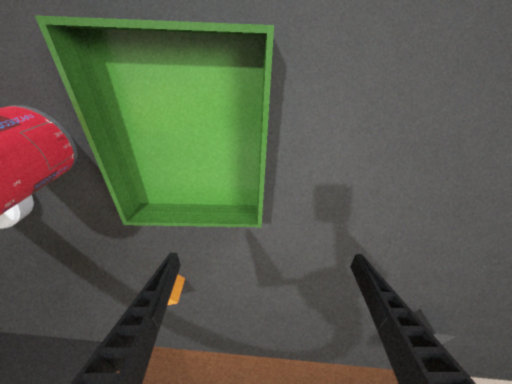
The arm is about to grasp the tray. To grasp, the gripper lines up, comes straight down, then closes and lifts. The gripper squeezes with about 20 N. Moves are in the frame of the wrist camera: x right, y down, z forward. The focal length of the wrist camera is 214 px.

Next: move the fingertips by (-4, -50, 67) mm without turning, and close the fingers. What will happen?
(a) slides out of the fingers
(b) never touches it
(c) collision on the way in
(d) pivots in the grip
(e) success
e

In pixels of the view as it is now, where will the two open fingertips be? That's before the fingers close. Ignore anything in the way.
(201, 182) and (316, 184)

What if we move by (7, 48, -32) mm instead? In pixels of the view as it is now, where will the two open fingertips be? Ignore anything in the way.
(169, 383) and (396, 382)

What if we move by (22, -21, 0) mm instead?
(214, 224) and (387, 226)

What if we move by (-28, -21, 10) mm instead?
(143, 223) and (304, 225)

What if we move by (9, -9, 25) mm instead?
(203, 235) and (349, 237)

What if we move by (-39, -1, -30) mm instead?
(75, 276) and (300, 278)

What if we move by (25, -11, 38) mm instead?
(227, 230) and (362, 231)

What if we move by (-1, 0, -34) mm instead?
(149, 281) and (381, 282)

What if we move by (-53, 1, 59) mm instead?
(143, 239) and (263, 240)
